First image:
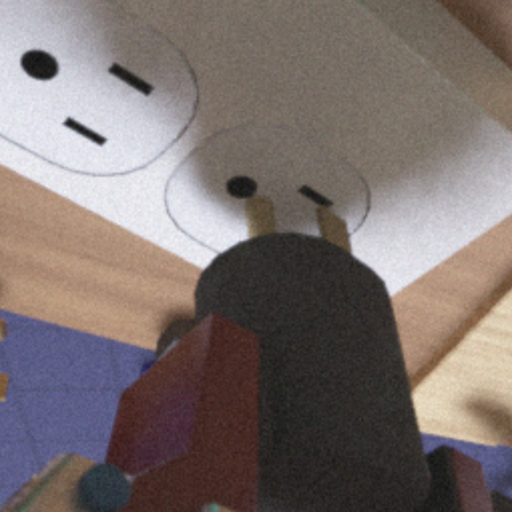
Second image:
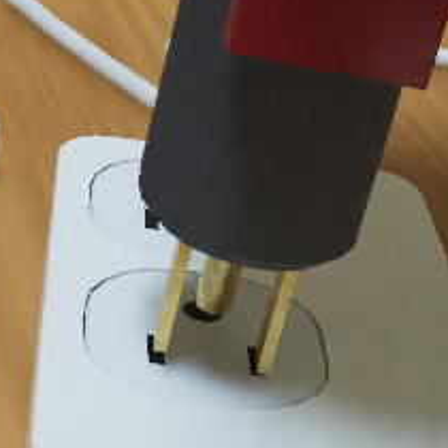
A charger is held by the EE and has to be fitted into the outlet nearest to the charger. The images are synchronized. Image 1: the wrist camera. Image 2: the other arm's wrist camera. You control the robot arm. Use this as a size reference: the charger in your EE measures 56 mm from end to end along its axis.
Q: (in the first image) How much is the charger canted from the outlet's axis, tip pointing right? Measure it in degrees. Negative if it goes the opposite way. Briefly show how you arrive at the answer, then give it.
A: Tip at [283, 221]
50 mm back along its center line: [316, 469]
If it were straight, that would be at [296, 480]
The difference has a component of 20.9 px right
At about 7.19 px/mm, that's 20.9 / 7.19 = 2.9 mm
Its back end leans asin(2.9 / 50) = 3° that way, so its tip points left
So: -3
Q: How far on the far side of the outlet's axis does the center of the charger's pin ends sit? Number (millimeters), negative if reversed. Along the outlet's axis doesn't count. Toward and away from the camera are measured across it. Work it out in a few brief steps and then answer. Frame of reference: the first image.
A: The first image: tip at [283, 221], outlet at [268, 203]
The second image: tip at [211, 330], outlet at [204, 334]
Let g be the gap along the axis, d the offset away from the first image's camera, and s the offset to the right in the first image
s ≈ 2.5 mm
In the first image it looks 3.0 mm out along the axis: 0.71 g + 0.71 d - 0.01 s = 3.0
In the second image it looks 0.6 mm out along the axis: 0.87 g - 0.38 d - 0.32 s = 0.6
Solving: g = 2.4 mm, d = 1.8 mm
So: 1.8
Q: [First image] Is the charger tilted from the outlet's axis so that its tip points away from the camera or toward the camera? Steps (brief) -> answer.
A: Tip at [283, 221]
50 mm back along its center line: [316, 469]
If it were straight, that would be at [296, 480]
The difference has a component of 9.5 px toward the camera
At about 3.38 px/mm, that's 9.5 / 3.38 = 2.8 mm
Its back end leans asin(2.8 / 50) = 3° that way, so its tip points away from the camera
So: away
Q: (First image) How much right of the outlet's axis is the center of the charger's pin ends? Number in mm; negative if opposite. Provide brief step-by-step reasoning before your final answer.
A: Tip at [283, 221], outlet at [268, 203]
Gap along the axis ≈ 2.4 mm
Pushed straight in, it lands at [283, 211]
Its miss has a component of 14.5 px right
Scale that way ≈ 5.83 px/mm
Offset = 14.5 / 5.83 = 2.5 mm
So: 2.5
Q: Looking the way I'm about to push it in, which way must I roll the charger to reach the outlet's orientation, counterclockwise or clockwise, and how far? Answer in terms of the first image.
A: Counterclockwise, 3°.
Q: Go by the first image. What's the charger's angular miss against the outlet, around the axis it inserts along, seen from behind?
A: 3 degrees clockwise
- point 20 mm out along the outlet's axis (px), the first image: [271, 294]
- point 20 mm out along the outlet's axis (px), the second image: [229, 193]
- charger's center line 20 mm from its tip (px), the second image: [249, 189]
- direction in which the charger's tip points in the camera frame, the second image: [-0.20, 0.90, 0.38]
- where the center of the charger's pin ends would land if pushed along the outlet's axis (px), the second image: [208, 347]
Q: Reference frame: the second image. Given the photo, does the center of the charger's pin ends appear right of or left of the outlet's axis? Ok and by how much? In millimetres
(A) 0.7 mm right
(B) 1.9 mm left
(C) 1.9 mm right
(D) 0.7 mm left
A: A
